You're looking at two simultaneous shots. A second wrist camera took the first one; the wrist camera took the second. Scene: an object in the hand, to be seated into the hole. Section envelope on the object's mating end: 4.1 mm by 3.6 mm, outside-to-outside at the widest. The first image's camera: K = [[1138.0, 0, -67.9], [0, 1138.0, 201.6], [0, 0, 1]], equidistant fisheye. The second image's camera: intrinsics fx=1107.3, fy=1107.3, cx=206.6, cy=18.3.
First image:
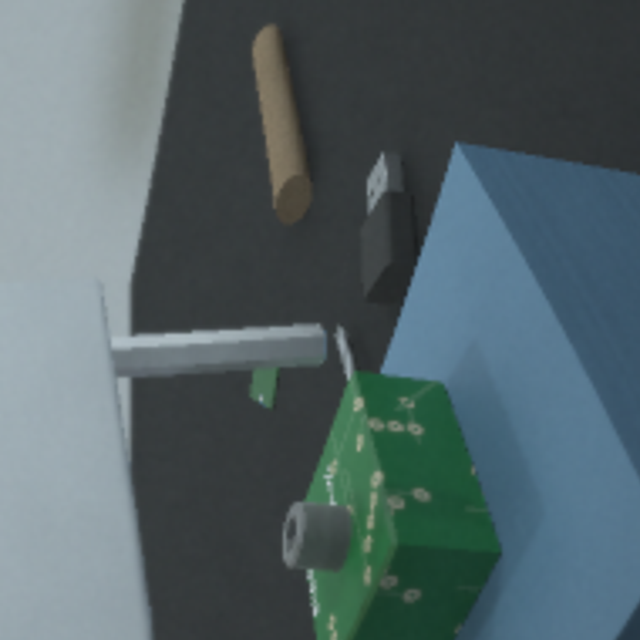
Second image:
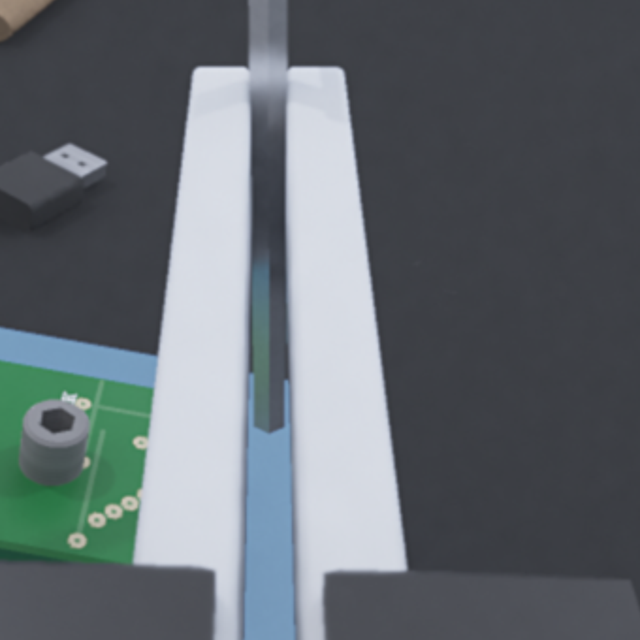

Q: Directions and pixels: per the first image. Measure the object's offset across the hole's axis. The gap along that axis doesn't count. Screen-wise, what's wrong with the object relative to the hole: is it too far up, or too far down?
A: It's too far up on the screen.
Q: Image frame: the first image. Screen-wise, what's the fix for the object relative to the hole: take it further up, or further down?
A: Take it further down on the screen.
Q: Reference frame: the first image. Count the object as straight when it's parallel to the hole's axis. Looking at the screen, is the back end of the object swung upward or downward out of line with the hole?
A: downward
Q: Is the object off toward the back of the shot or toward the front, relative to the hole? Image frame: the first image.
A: Toward the front
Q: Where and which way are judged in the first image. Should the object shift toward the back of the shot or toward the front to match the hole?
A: Toward the back
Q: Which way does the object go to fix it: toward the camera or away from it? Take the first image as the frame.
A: Away from the camera, 12.8 mm.
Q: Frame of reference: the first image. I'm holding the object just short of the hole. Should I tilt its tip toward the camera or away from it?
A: Away from the camera.
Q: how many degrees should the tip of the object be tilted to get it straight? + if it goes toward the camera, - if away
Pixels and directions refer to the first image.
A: -2°
